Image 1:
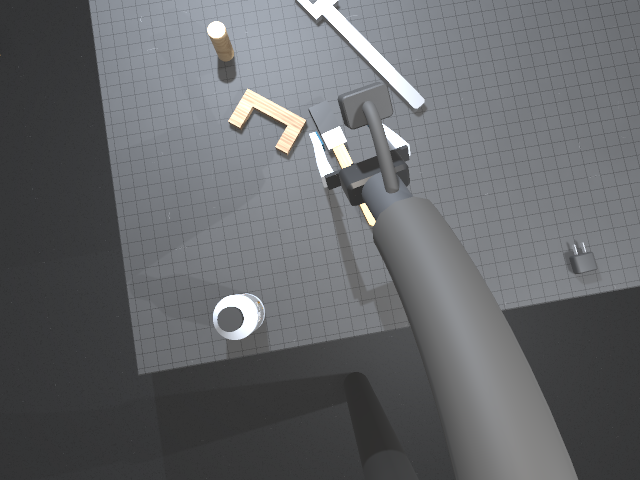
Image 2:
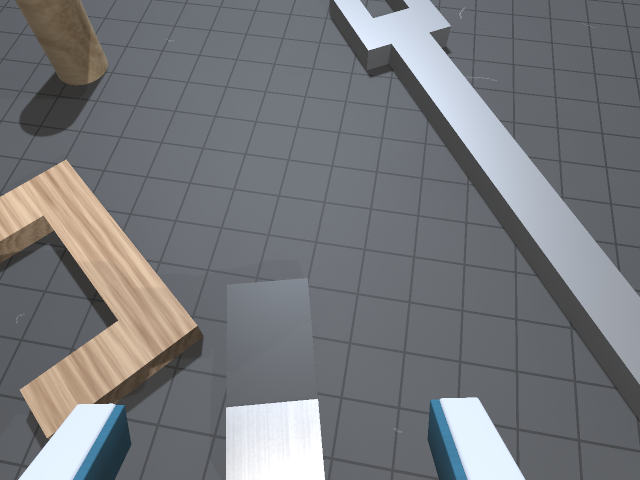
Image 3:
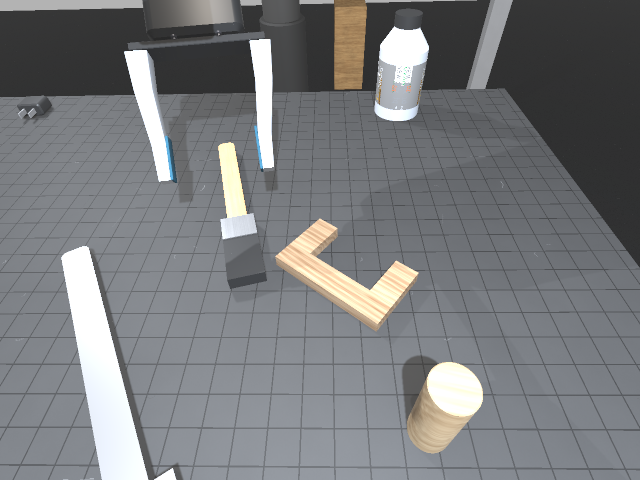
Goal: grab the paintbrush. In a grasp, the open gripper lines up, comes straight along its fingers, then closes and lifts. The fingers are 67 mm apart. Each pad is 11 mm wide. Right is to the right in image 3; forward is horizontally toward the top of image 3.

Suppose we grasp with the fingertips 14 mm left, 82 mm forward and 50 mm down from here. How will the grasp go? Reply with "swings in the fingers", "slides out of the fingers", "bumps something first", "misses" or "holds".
slides out of the fingers
